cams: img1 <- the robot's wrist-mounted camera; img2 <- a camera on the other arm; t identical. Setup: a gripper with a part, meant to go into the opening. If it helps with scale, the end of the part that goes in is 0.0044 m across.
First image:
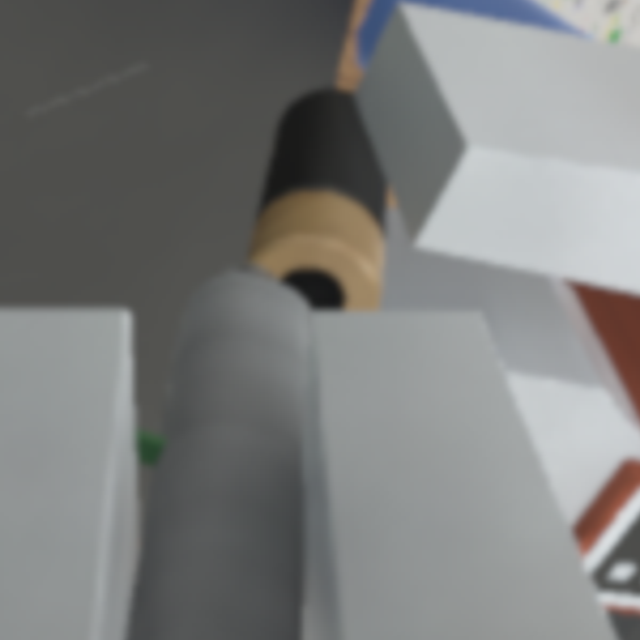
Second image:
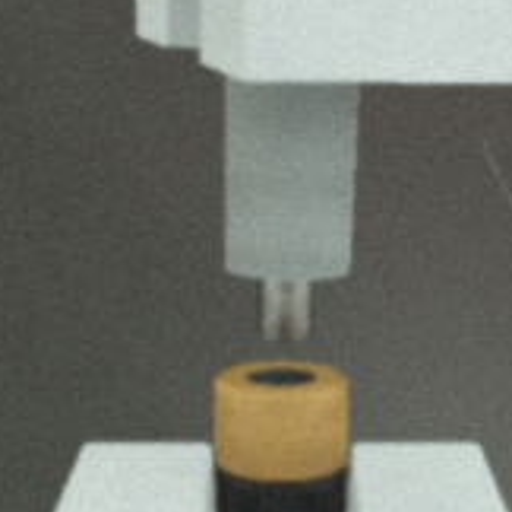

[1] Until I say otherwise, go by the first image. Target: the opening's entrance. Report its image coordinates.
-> x=310, y=297
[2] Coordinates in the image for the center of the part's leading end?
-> x=248, y=287
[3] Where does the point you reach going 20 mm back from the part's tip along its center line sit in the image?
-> x=227, y=490
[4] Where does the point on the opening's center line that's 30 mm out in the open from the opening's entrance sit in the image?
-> x=260, y=626
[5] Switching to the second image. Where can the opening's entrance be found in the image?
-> x=281, y=376
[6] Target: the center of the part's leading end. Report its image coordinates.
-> x=285, y=334
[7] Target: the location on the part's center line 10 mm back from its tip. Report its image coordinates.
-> x=289, y=201
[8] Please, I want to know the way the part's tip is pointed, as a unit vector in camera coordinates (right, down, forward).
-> [-0.02, 0.92, 0.40]
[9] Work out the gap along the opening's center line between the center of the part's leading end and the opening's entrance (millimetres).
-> 2.1
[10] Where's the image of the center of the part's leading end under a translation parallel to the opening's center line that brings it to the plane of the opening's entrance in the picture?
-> x=285, y=361
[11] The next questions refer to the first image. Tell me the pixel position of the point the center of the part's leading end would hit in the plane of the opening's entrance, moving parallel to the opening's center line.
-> x=252, y=270
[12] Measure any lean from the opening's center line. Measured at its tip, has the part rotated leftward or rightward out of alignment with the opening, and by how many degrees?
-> Leftward, 4°
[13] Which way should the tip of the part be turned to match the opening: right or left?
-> Right
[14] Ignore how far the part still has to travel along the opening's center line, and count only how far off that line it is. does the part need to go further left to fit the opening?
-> no
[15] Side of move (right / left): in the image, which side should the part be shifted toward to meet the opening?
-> Right
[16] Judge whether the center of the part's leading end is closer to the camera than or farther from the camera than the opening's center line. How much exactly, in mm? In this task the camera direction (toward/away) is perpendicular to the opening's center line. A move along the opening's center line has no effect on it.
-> 1.3 mm closer
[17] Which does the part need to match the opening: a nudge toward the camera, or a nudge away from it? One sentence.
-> It needs a nudge away from the camera.
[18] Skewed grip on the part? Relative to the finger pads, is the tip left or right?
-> Right
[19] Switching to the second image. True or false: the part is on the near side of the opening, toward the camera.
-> False
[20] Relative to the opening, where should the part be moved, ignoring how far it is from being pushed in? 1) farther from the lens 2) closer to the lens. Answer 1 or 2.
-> 2
